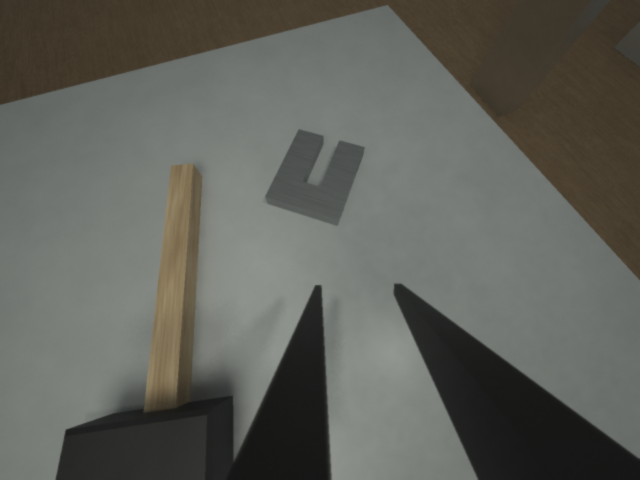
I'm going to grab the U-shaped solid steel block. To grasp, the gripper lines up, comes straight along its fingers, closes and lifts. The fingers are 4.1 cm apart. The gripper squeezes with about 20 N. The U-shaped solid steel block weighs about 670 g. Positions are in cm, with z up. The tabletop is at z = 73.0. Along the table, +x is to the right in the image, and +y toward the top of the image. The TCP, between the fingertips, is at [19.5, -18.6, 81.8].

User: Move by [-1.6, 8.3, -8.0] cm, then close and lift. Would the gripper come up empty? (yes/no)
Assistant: yes

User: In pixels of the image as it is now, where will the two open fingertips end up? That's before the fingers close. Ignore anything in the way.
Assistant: [304, 220] and [346, 219]

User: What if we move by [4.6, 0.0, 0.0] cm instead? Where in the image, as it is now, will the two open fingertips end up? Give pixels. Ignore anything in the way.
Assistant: [402, 289] and [474, 288]

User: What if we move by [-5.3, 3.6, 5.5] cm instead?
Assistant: [194, 178] and [293, 176]
